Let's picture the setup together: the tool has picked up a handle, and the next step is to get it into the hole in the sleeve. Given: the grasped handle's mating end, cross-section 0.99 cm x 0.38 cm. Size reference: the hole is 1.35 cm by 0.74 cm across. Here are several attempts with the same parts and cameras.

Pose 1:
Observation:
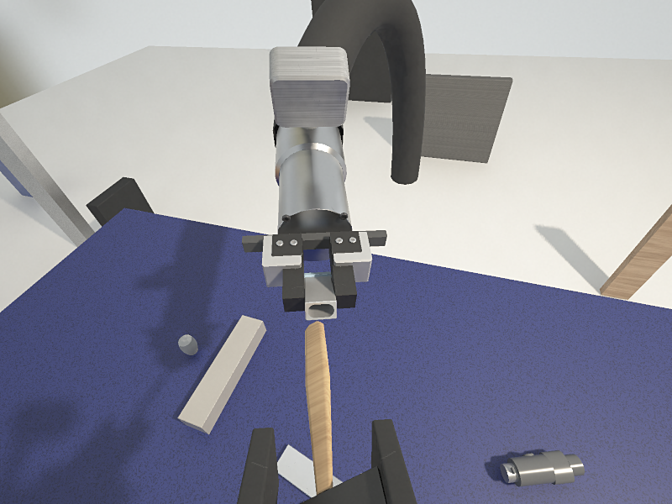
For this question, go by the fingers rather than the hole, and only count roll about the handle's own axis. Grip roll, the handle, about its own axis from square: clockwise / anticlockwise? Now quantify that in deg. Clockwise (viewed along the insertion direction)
26° anticlockwise

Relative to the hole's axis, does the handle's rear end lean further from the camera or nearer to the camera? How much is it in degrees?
0°

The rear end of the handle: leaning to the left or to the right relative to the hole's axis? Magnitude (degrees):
0°

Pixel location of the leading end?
(314,324)

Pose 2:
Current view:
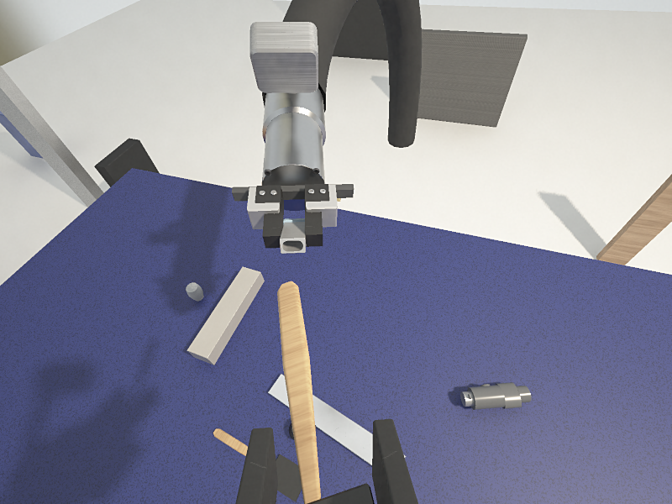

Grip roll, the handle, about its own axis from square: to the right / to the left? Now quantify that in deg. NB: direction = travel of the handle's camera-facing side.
16° left

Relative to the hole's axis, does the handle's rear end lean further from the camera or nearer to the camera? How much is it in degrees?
12° further

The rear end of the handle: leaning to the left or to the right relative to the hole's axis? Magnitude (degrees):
10° right

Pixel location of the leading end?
(287,284)

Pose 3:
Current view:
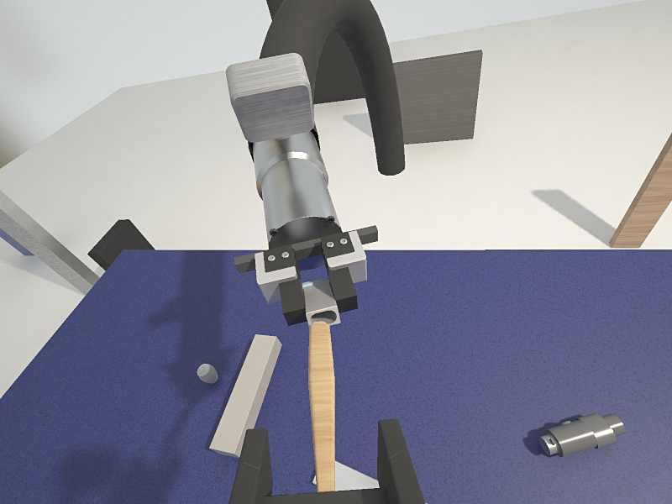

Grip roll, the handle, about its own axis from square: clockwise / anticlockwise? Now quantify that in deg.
1° clockwise

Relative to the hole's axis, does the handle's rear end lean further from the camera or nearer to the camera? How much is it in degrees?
1° further

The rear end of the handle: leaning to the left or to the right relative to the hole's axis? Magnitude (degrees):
4° left

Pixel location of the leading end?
(319,323)

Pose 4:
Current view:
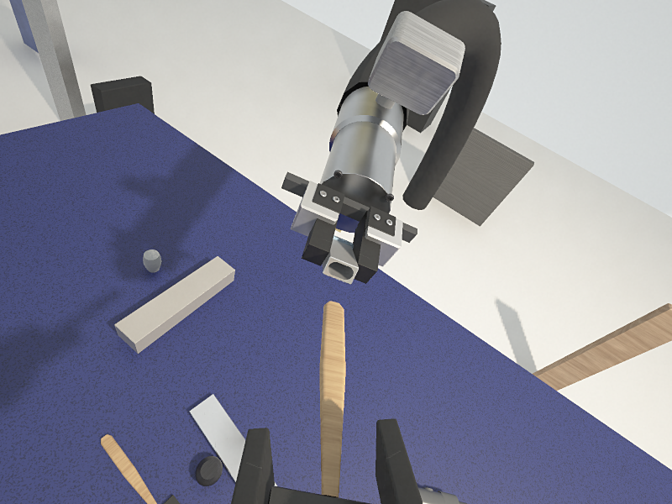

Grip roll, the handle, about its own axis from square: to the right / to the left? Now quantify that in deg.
18° right

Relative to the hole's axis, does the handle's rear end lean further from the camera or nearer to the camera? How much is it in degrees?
7° further

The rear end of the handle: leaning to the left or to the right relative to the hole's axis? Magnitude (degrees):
4° left

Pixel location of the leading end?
(333,303)

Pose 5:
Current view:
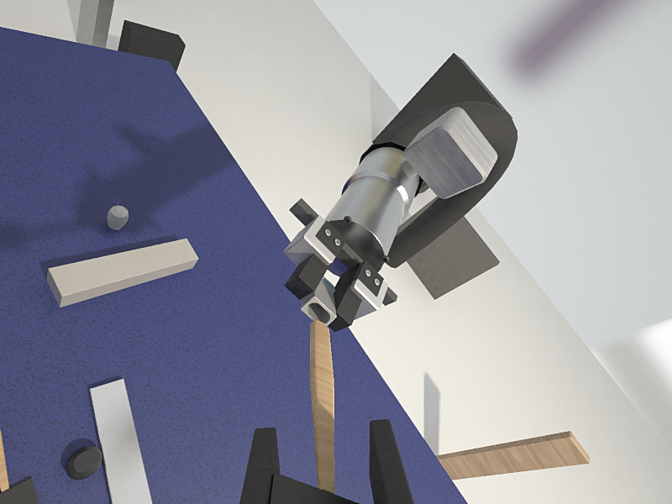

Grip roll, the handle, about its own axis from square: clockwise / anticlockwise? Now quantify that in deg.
32° clockwise

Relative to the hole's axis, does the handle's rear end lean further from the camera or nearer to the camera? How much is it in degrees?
2° further

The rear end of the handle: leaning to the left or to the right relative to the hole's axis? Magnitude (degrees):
1° right

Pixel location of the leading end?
(319,323)

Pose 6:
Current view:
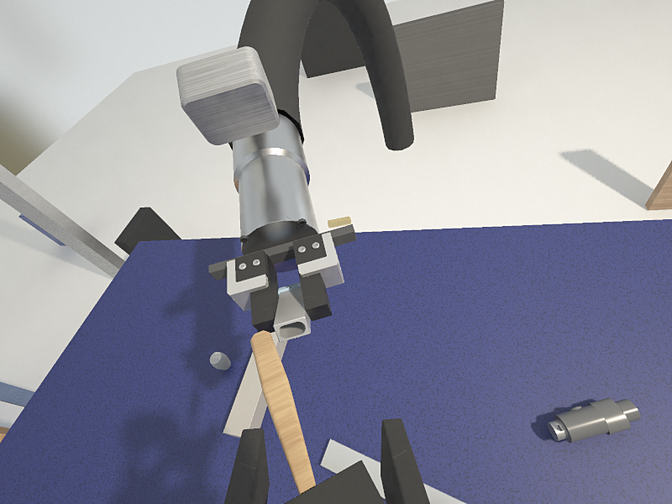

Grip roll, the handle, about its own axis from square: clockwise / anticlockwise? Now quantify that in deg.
13° anticlockwise

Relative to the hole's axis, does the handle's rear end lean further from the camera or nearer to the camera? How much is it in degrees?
8° nearer

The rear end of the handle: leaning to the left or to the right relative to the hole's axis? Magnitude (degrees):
15° right

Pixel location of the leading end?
(259,334)

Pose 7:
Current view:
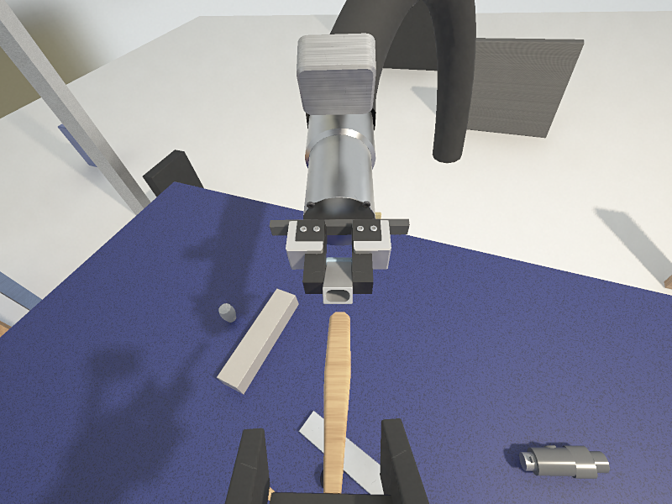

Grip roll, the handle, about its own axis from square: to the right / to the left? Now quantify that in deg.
0°

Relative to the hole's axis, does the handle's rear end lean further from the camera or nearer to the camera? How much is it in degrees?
0°

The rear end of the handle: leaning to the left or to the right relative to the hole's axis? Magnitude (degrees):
0°

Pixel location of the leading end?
(339,314)

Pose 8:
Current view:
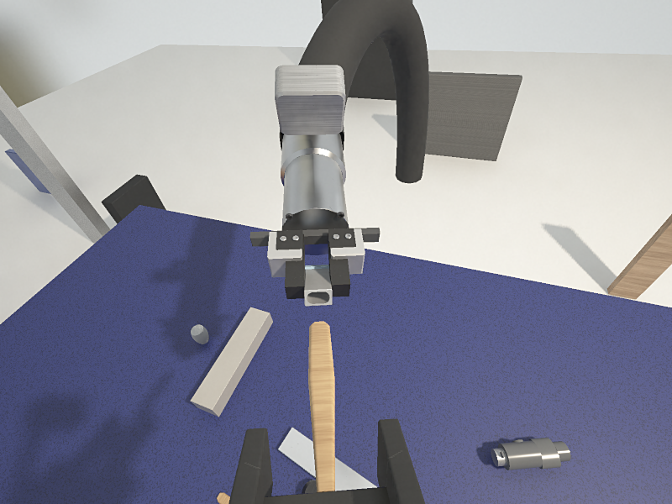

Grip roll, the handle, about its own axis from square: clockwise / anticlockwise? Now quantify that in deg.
0°

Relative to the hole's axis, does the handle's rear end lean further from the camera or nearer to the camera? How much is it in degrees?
0°

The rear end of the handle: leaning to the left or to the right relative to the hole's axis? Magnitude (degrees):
0°

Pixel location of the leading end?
(319,323)
